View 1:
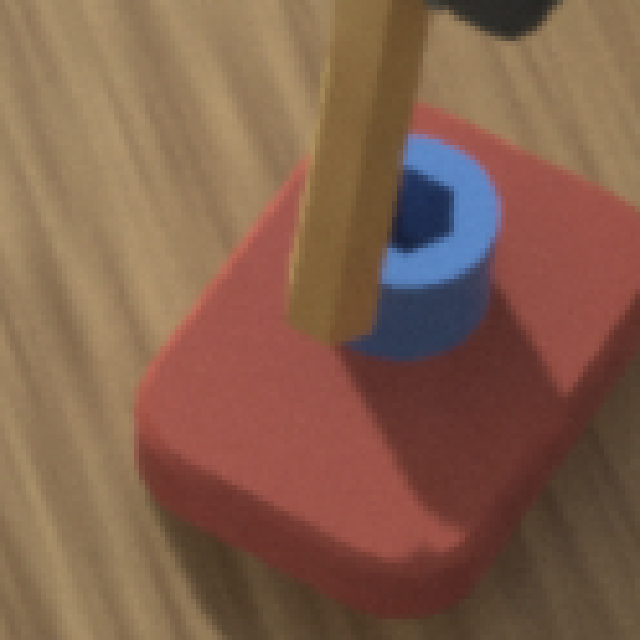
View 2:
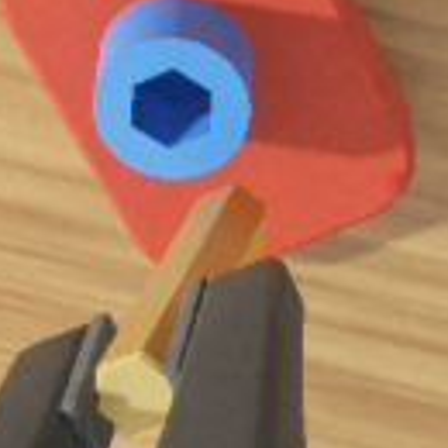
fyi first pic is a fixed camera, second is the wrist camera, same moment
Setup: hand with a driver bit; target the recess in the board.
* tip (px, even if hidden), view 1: [327, 316]
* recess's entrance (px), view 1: [406, 210]
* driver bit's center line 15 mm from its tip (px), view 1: [357, 155]
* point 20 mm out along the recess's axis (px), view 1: [421, 37]
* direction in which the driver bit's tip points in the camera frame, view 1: [-0.07, 0.72, 0.69]
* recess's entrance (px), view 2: [171, 109]
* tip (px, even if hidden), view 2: [233, 218]
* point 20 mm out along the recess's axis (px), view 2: [160, 222]
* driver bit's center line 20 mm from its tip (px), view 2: [193, 291]
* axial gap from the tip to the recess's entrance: 0.8 mm
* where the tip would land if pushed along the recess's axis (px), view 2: [233, 214]
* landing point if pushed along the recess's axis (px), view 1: [327, 323]
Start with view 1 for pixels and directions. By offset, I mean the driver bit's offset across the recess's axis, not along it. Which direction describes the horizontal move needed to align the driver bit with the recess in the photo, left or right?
Right
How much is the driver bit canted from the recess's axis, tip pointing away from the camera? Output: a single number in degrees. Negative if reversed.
-13
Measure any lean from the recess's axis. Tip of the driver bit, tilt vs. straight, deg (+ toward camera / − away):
13°
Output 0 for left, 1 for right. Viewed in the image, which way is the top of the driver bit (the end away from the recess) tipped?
1
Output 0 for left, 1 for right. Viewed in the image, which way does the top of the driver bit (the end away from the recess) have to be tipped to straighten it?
0
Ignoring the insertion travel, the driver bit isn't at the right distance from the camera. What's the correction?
Move it farther from the camera.
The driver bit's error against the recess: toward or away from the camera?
Toward
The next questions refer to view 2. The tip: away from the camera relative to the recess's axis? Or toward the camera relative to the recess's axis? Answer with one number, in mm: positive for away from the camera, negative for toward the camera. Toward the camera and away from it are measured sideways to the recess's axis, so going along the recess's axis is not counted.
+9.6
